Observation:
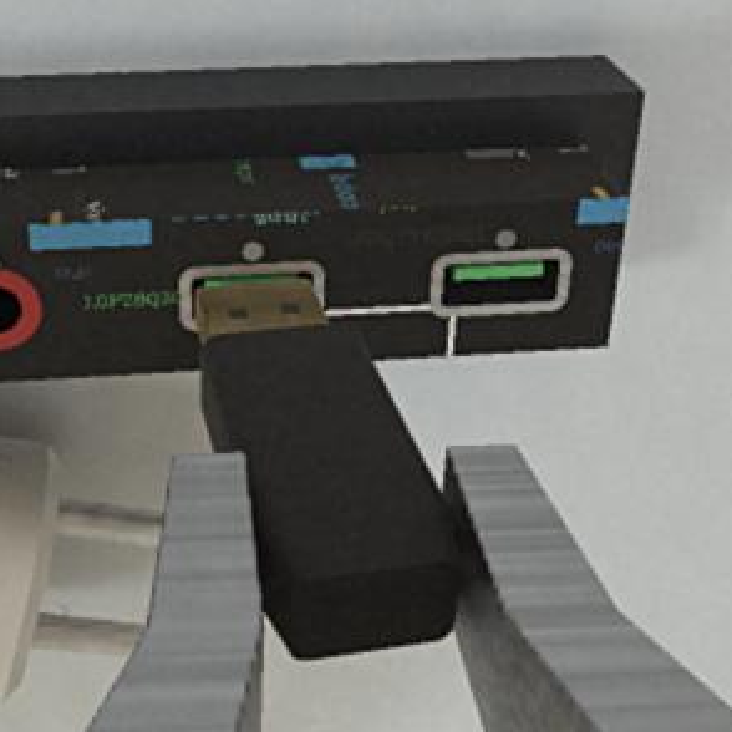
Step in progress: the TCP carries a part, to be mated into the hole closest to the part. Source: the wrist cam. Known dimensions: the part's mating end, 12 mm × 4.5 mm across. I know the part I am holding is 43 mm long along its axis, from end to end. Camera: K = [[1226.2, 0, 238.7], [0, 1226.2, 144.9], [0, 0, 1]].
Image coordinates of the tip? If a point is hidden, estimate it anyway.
(251, 300)
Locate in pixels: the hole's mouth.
(252, 296)
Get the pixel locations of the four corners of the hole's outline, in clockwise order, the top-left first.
(190, 277), (313, 271), (312, 314), (191, 321)
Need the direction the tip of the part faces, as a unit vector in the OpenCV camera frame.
[-0.20, -0.41, 0.89]
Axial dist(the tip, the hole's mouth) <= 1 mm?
Yes
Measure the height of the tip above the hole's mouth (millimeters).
0.7 mm
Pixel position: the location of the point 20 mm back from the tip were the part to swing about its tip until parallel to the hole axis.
(277, 416)
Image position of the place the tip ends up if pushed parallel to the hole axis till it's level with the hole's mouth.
(251, 296)
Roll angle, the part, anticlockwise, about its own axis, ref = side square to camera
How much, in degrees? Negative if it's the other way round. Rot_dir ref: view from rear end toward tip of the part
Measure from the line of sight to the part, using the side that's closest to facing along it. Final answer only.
-19.7
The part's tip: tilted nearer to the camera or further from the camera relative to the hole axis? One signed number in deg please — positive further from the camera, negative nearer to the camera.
-2.0
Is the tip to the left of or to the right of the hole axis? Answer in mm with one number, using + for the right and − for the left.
-0.1
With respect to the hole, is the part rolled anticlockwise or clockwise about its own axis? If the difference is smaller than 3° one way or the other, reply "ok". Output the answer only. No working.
ok
